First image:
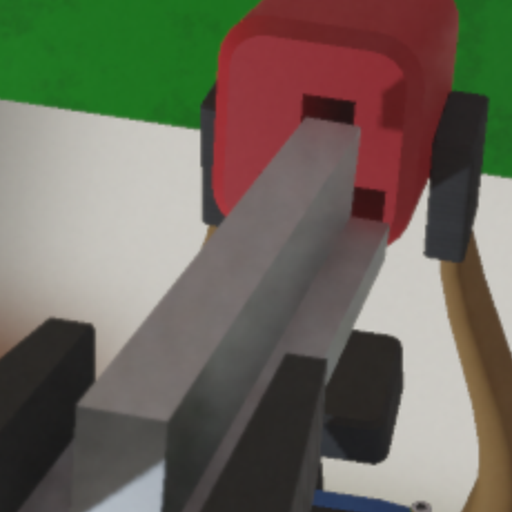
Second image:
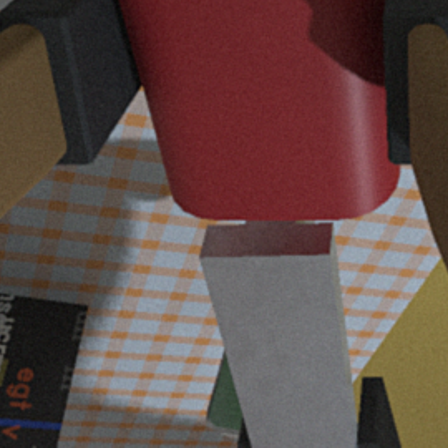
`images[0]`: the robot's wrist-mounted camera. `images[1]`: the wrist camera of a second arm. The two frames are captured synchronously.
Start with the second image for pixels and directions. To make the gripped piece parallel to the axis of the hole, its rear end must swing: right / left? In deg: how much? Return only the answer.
0°
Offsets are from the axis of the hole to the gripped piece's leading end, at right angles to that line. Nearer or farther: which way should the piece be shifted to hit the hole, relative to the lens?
Nearer
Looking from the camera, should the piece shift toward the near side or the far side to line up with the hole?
Near side
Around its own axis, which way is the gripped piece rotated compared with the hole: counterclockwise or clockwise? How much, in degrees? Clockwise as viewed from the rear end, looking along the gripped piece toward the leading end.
2° clockwise
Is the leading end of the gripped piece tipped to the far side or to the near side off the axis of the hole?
near side
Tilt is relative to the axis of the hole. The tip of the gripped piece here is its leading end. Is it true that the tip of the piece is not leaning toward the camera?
No
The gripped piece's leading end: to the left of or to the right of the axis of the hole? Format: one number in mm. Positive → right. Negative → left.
-2.9
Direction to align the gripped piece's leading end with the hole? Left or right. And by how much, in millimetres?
2.9 mm right
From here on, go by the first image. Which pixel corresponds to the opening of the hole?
(324,158)
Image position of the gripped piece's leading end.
(326,186)
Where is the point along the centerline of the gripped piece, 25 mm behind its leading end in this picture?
(285,248)
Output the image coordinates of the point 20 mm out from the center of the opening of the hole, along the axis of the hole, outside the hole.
(294,205)
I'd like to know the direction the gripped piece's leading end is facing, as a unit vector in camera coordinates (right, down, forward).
[0.05, -0.34, 0.94]
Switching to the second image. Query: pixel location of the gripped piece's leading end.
(273,202)
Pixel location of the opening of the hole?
(283,145)
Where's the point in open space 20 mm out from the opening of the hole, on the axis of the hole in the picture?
(296,230)
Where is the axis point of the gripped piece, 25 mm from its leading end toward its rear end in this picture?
(290,291)
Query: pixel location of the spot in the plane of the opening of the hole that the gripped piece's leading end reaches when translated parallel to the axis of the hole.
(262,136)
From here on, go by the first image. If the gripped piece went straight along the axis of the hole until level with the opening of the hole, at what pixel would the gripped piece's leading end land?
(347,151)
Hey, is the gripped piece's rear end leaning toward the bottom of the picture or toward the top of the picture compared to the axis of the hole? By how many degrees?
2° up
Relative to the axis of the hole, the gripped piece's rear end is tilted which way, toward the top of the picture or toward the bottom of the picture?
up
